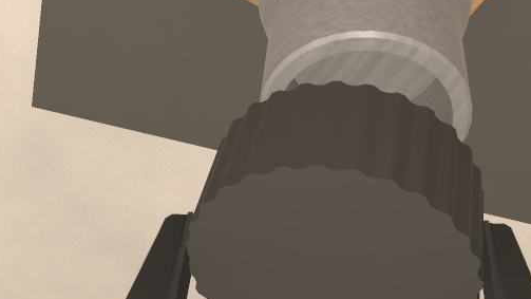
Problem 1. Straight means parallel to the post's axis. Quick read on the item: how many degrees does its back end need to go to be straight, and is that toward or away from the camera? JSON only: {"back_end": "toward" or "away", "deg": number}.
{"back_end": "away", "deg": 3}

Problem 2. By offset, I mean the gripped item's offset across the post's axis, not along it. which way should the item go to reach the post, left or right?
right

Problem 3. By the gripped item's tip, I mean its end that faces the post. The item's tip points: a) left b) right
b

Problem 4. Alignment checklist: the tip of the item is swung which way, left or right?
right

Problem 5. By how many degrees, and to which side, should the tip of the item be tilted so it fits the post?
7° to the left

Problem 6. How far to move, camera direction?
4 mm toward the camera.

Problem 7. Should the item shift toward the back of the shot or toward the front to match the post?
Toward the front

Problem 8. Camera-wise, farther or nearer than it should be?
Farther
